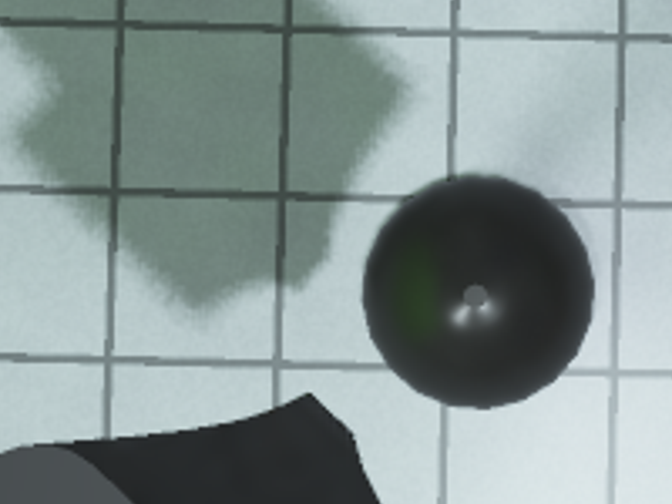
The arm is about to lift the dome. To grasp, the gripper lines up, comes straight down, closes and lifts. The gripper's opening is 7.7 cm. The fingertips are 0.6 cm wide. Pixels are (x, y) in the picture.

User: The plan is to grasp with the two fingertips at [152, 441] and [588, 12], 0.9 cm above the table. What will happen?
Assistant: The fingers miss it, and close on air.
